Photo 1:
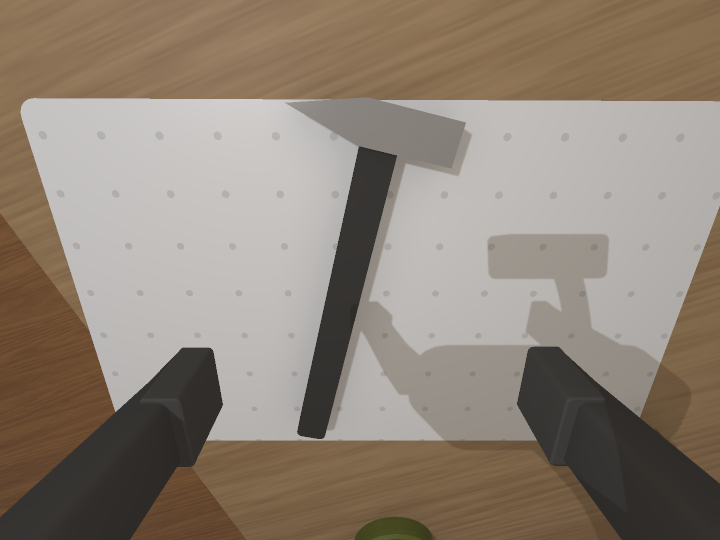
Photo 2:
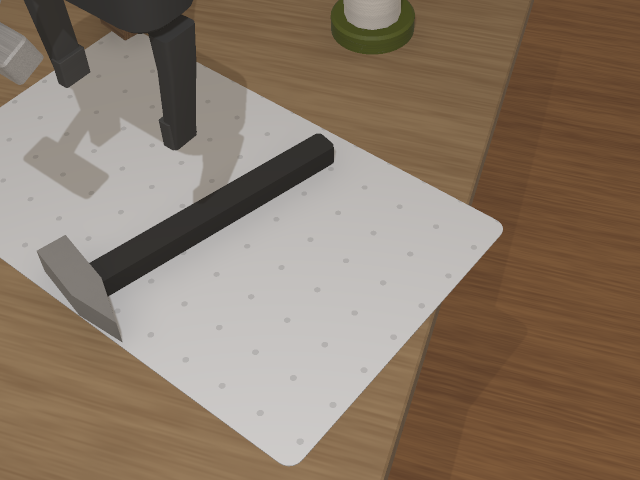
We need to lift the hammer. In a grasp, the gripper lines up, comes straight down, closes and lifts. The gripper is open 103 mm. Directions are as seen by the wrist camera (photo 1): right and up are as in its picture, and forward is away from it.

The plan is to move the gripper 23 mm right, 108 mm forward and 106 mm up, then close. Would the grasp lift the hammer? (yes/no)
no

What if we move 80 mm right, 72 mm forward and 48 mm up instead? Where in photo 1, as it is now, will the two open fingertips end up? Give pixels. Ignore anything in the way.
(419, 249) and (610, 249)

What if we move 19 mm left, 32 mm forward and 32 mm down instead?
(204, 429) and (444, 428)

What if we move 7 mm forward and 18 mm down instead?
(226, 422) and (513, 422)

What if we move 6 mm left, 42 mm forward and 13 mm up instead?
(242, 321) and (468, 321)

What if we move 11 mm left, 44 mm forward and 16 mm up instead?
(231, 314) and (454, 313)

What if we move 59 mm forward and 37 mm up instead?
(263, 270) and (468, 269)

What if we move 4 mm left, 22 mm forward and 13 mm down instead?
(230, 395) and (487, 394)

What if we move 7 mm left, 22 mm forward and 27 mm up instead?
(223, 293) and (481, 293)
